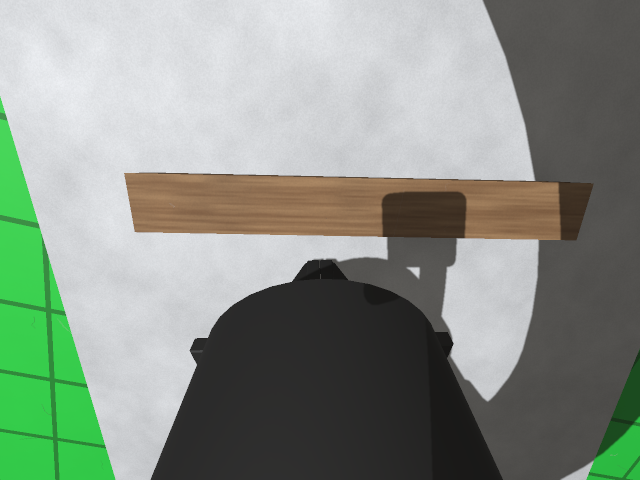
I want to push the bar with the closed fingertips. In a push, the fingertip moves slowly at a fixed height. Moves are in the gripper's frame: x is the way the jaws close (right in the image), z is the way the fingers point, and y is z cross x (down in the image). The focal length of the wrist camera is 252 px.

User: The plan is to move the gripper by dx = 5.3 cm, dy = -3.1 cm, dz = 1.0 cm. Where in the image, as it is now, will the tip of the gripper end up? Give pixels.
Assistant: (417, 206)

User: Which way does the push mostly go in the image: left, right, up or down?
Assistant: right

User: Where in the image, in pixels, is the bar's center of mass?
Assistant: (356, 205)

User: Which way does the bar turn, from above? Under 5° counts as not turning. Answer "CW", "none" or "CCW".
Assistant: CCW

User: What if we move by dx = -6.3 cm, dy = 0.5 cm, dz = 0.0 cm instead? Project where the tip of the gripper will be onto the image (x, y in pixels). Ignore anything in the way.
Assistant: (211, 275)
